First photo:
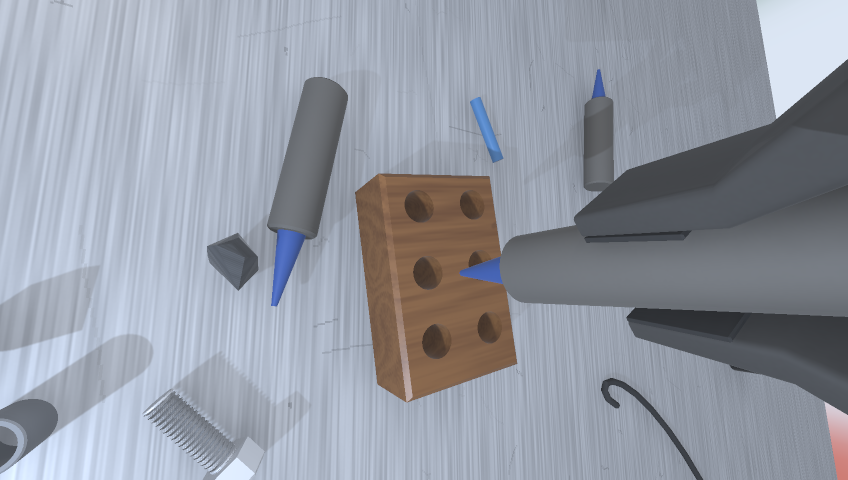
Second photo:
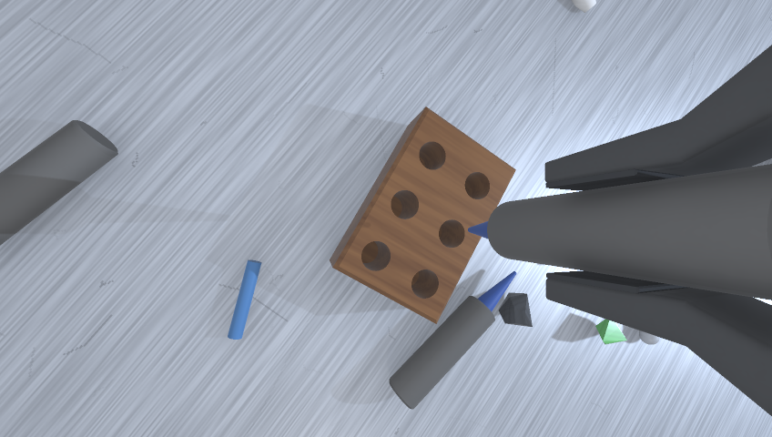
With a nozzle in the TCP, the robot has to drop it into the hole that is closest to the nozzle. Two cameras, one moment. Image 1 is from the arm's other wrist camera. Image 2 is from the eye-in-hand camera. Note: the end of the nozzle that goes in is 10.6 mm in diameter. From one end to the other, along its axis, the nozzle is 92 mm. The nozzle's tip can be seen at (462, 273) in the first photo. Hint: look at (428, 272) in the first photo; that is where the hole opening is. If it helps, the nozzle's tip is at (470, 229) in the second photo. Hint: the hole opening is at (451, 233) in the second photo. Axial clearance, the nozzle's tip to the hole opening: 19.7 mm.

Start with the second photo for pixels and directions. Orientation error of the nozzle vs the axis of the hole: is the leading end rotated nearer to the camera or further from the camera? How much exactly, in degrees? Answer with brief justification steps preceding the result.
If it were straight, the nozzle would be seen about 28° from end-on
It's seen about 28° from end-on
Its tail end leans 28 - 28 = 0°
So: 0°
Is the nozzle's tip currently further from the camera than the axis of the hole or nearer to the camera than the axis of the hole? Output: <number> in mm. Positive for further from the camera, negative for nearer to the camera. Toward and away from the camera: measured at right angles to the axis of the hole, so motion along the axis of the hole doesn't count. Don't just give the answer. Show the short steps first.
The second photo: leading end at (470, 229), hole at (451, 233)
The first photo: leading end at (462, 273), hole at (428, 272)
Let g be the gap along the axis, d the offset away from the second photo's camera, and s the offset downward in the second photo
s ≈ -2.2 mm
In the second photo it looks 7.2 mm out along the axis: 0.43 g + 0.9 d + 0.02 s = 7.2
In the first photo it looks 11.7 mm out along the axis: 0.5 g - 0.76 d - 0.42 s = 11.7
Solving: g = 19.6 mm, d = -1.3 mm
So: -1.3
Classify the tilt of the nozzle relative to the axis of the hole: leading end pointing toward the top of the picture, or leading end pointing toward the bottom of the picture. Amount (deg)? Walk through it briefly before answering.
Leading end at (470, 229)
50 mm back along its center line: (564, 230)
If it were straight, that would be at (566, 233)
The difference has a component of 3.2 px toward the top of the picture
At about 3.92 px/mm, that's 3.2 / 3.92 = 0.8 mm
Its tail end leans asin(0.8 / 50) = 1° that way, so its leading end points toward the bottom of the picture
So: 1° down
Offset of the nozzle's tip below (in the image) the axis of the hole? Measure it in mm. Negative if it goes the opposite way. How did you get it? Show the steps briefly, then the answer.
Leading end at (470, 229), hole at (451, 233)
Gap along the axis ≈ 19.7 mm
Pushed straight in, it lands at (449, 229)
Its miss has a component of 4.5 px toward the top of the picture
Scale that way ≈ 2.11 px/mm
Offset = 4.5 / 2.11 = 2.1 mm
So: -2.1
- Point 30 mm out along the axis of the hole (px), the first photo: (474, 268)
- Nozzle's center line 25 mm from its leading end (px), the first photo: (514, 269)
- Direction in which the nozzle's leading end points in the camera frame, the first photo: [-0.50, 0.12, 0.85]
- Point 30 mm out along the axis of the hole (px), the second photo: (486, 236)
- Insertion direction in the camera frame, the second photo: [-0.23, 0.02, 0.97]
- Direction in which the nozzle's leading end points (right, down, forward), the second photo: [-0.22, 0.03, 0.98]
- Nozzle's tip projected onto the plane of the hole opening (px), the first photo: (433, 275)
